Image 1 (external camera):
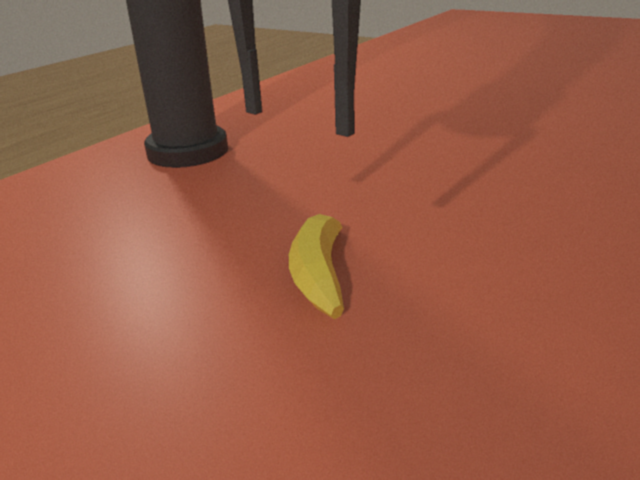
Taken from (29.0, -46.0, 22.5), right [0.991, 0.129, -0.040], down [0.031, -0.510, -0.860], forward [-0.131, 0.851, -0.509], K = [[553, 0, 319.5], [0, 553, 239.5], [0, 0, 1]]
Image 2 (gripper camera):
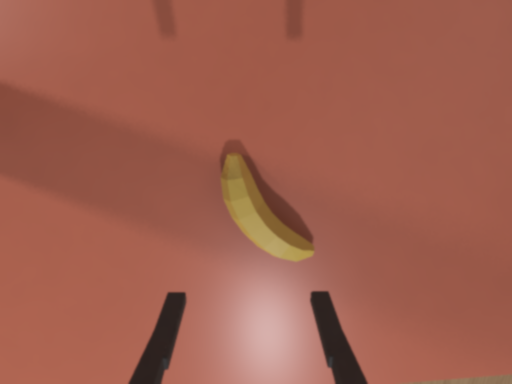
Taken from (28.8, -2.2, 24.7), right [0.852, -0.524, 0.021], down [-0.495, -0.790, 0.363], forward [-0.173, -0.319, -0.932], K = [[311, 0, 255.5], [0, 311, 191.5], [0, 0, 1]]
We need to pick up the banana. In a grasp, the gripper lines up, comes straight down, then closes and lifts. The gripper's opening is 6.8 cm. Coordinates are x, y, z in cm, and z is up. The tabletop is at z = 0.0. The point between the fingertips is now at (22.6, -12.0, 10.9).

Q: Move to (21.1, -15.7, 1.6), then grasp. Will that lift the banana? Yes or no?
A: No
